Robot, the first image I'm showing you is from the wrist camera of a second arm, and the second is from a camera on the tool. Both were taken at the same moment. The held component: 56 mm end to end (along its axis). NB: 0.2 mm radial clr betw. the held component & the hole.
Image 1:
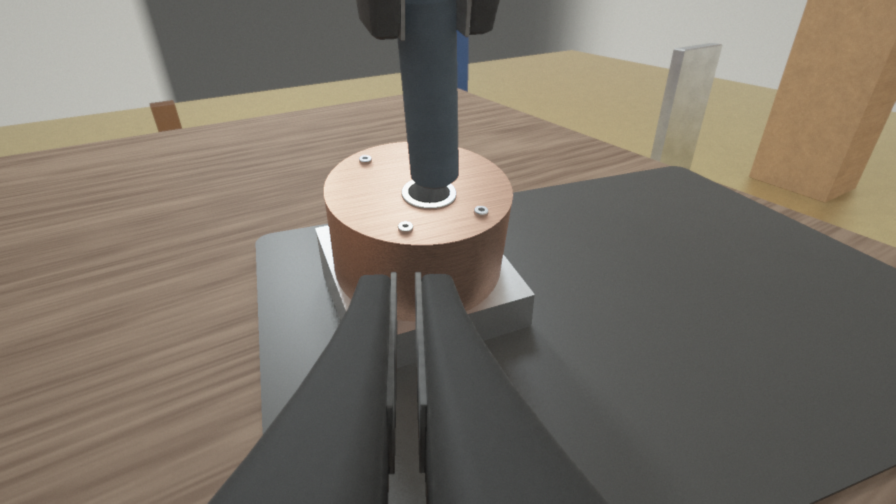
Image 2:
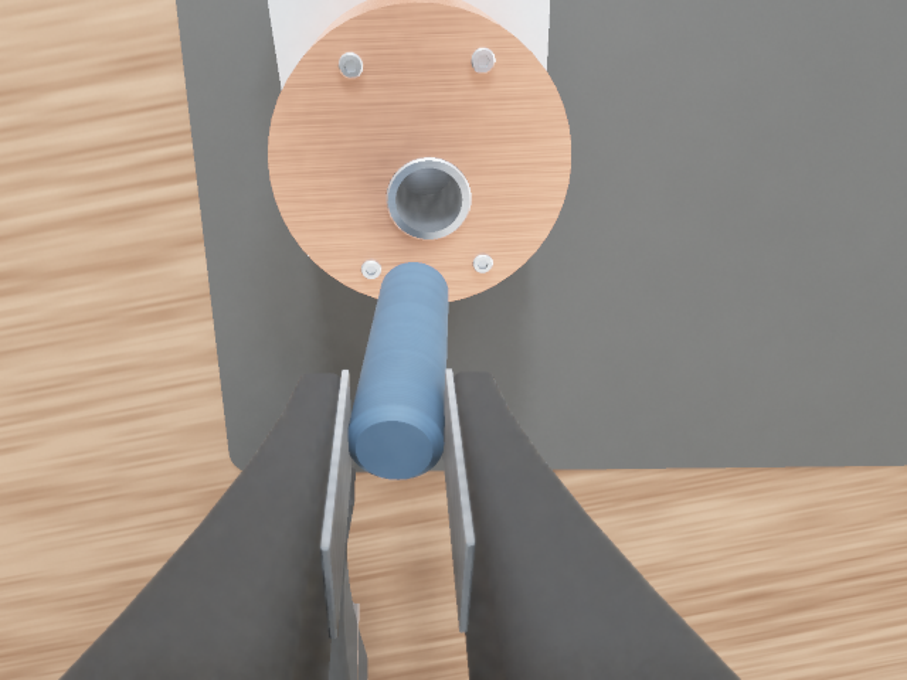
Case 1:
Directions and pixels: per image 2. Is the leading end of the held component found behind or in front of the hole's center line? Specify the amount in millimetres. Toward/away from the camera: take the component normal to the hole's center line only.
behind, 15.4 mm

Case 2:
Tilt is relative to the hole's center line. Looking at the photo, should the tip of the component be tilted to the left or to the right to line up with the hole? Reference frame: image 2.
To the left.

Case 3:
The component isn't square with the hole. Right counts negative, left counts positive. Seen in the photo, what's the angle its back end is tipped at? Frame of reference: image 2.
5°

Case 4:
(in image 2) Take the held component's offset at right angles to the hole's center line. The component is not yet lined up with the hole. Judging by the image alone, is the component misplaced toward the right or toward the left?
Toward the left

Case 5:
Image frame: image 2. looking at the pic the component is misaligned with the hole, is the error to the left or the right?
to the left
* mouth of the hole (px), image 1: (429, 191)
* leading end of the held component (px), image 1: (435, 178)
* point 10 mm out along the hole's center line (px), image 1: (429, 167)
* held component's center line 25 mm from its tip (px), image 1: (430, 105)
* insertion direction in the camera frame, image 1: [-0.05, 0.77, 0.64]
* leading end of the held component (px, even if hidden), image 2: (415, 289)
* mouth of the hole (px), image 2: (429, 201)
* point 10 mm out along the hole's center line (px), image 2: (431, 216)
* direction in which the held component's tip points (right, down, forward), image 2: [0.01, -0.53, 0.85]
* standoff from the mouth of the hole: 15.4 mm
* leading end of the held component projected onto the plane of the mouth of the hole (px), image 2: (413, 261)
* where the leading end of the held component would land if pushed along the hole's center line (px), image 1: (433, 217)

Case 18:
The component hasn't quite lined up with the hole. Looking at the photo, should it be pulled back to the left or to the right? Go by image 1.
It should be pulled back to the left.
